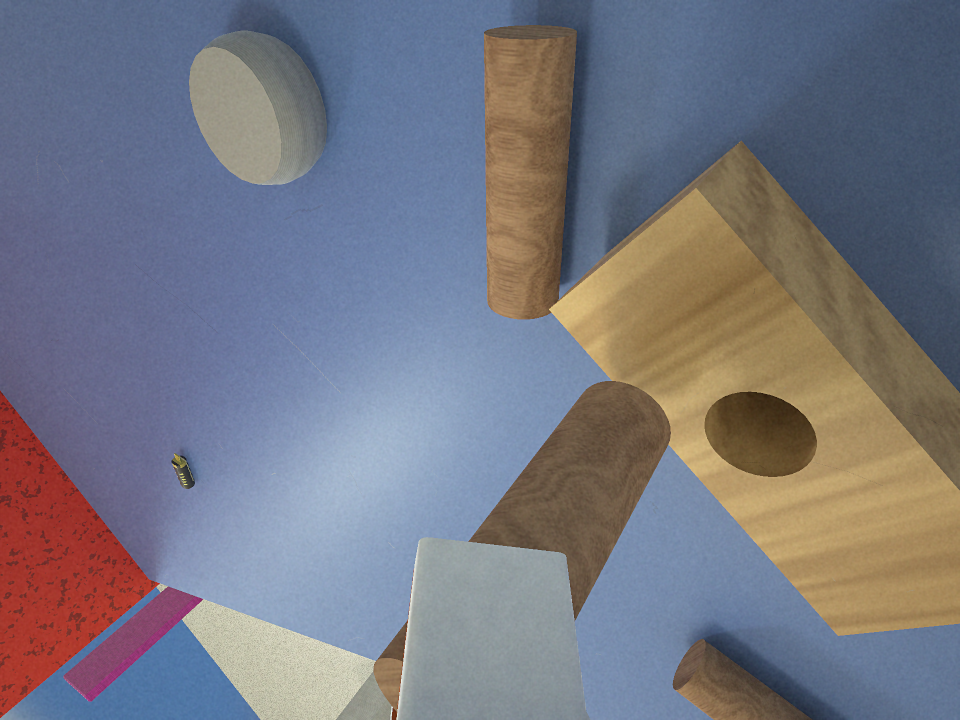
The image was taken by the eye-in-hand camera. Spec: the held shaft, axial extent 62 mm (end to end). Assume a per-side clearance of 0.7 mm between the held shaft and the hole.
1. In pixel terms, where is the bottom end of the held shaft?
x=622, y=422
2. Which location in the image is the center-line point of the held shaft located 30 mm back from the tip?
x=552, y=530
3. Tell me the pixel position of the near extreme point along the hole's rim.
x=781, y=399
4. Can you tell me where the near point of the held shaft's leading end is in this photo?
x=636, y=387
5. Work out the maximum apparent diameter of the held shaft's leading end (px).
100 px
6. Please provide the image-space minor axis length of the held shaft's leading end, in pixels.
71 px
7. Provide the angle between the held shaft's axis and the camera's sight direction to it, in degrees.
42°
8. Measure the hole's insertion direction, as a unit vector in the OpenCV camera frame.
[0.54, -0.51, 0.67]
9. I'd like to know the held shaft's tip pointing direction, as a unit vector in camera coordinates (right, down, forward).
[0.53, -0.50, 0.69]
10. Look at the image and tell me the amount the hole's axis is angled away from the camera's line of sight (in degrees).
39°
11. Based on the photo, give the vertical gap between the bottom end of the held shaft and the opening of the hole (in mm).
13 mm
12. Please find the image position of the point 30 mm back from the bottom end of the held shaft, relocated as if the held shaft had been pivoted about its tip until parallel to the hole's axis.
x=550, y=531
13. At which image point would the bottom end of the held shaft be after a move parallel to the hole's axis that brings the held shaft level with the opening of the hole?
x=646, y=386
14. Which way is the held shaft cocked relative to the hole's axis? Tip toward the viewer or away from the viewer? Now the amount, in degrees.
away, 1°
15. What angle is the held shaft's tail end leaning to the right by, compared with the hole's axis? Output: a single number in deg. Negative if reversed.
+1
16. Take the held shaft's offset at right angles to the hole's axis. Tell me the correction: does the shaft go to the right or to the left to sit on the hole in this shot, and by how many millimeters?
To the right, 23 millimeters
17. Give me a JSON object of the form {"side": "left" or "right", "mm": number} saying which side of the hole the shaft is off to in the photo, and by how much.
{"side": "left", "mm": 23}
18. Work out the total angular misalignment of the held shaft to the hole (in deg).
1°
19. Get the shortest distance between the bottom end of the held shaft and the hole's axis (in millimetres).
23 mm
